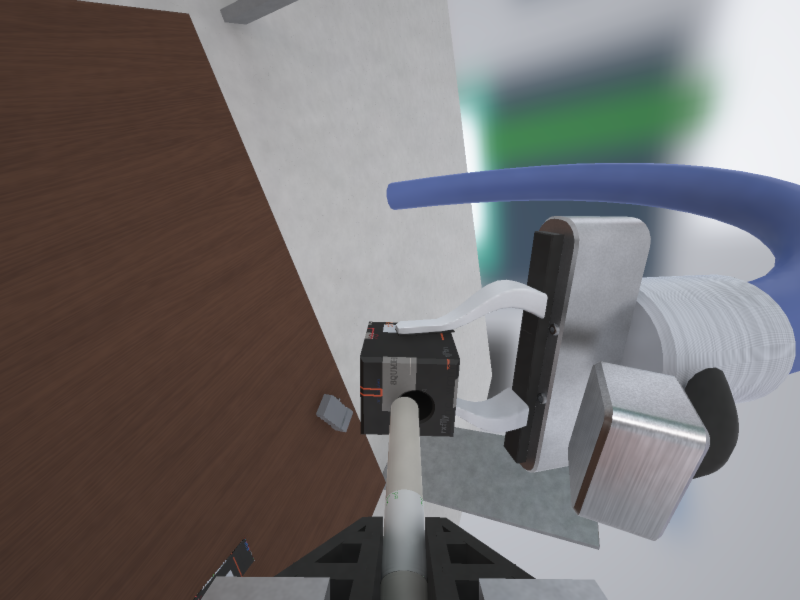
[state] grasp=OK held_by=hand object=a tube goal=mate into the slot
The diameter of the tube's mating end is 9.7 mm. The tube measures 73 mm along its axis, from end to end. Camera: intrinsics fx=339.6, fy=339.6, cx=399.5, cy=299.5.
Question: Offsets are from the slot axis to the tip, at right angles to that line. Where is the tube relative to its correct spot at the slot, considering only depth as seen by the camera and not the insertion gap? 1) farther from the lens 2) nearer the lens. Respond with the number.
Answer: 2

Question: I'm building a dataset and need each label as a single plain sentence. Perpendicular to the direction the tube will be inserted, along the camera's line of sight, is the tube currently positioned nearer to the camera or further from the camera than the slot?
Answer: It is positioned nearer to the camera.
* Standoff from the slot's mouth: 1.9 mm
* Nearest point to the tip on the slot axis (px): (415,410)
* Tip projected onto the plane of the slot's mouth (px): (404,403)
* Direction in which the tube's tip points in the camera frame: [0.01, -0.40, 0.92]
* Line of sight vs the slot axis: 35 degrees
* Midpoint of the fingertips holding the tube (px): (404,539)

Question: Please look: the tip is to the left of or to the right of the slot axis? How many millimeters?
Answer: 3.7 mm left
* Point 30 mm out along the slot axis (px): (418,472)
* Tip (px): (404,406)

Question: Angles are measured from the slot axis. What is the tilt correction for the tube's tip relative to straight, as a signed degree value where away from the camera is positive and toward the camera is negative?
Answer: +6°

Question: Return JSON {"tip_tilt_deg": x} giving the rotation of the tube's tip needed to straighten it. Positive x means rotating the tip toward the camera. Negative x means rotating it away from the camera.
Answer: {"tip_tilt_deg": -6}
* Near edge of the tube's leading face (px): (404,396)
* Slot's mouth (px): (414,407)
